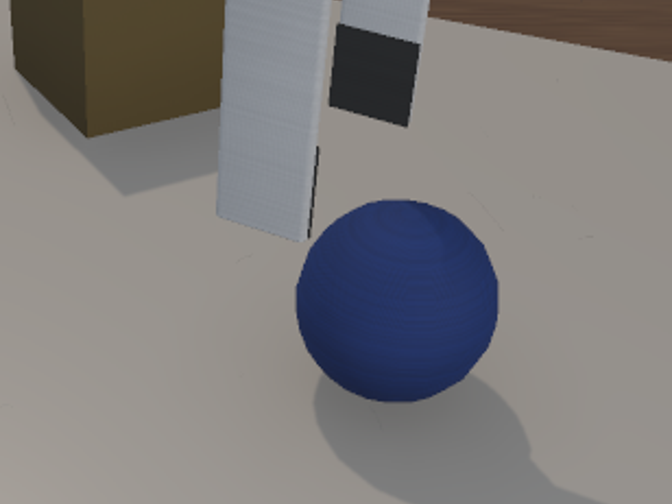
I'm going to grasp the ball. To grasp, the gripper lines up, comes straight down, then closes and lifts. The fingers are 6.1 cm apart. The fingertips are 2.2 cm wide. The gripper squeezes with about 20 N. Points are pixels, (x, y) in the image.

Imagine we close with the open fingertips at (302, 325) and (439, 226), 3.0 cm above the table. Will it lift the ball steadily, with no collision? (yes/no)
yes
